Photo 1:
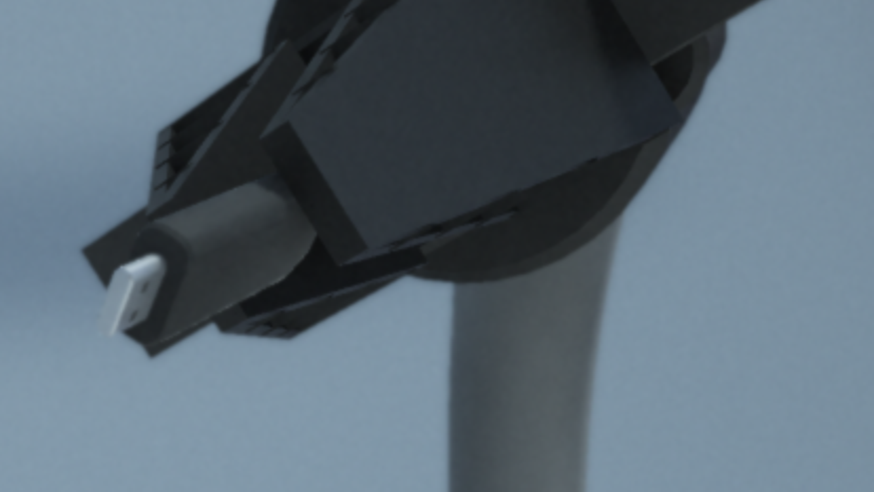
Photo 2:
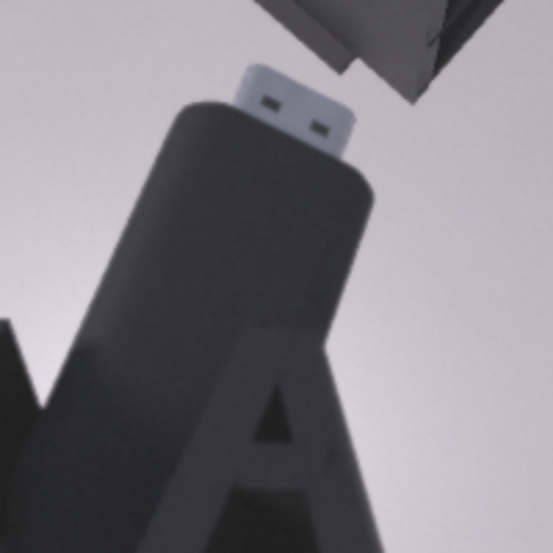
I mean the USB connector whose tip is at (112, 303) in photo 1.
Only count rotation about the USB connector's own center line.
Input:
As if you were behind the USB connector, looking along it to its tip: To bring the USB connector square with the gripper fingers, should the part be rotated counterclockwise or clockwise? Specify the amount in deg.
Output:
counterclockwise, 32 degrees

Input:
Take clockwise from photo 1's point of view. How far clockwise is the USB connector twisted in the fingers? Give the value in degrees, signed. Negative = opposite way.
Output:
-32
